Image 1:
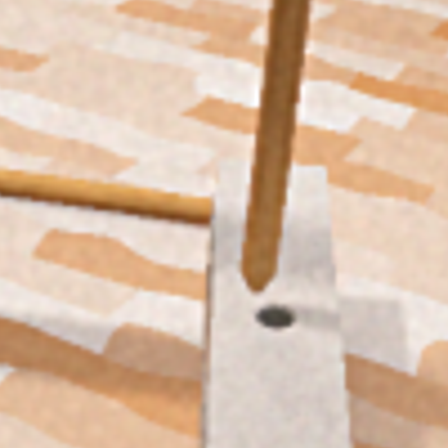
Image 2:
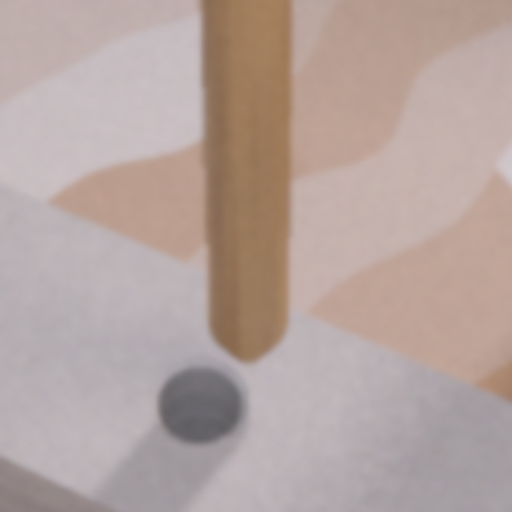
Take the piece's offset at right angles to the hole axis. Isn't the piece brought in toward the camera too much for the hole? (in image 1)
No

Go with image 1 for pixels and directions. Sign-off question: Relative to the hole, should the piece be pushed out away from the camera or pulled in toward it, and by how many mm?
In toward the camera, 1.7 mm

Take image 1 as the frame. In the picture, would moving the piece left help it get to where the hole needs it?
No
